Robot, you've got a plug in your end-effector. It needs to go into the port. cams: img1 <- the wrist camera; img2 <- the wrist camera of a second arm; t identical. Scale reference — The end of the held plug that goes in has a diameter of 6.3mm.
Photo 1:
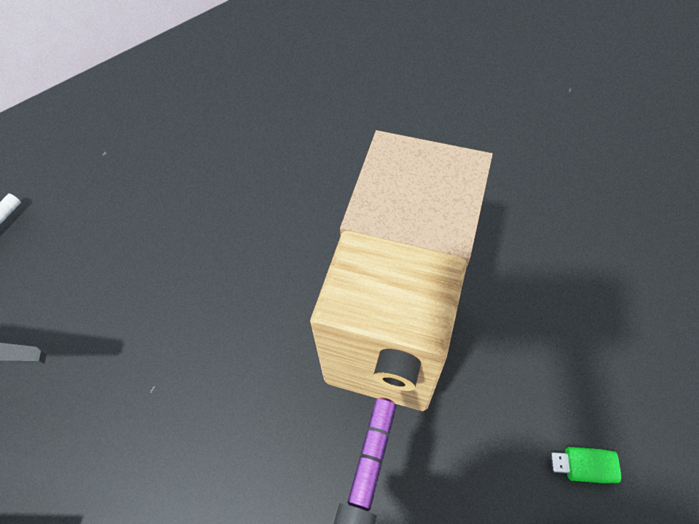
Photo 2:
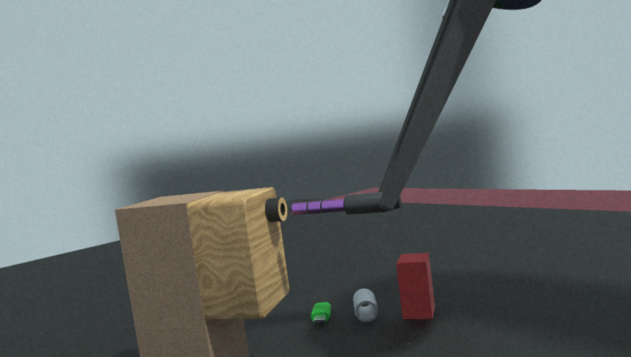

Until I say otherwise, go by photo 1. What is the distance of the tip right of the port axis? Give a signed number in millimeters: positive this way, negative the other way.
-0.6
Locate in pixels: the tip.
(386, 400)
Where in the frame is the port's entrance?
(393, 381)
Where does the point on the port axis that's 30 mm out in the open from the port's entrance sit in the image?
(366, 487)
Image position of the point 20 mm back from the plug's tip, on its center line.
(368, 470)
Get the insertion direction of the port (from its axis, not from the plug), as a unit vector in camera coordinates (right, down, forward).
[0.29, -0.83, 0.47]
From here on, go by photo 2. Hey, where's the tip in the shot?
(292, 209)
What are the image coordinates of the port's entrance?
(282, 209)
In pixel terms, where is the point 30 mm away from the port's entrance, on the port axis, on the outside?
(336, 204)
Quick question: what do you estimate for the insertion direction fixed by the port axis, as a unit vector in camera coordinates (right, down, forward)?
[-0.95, 0.10, 0.31]
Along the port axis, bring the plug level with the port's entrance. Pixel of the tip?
(282, 210)
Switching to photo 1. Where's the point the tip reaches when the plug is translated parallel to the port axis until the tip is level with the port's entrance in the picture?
(391, 381)
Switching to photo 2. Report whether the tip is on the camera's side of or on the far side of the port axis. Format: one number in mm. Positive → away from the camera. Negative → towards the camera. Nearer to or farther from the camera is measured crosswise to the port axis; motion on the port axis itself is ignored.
-0.6
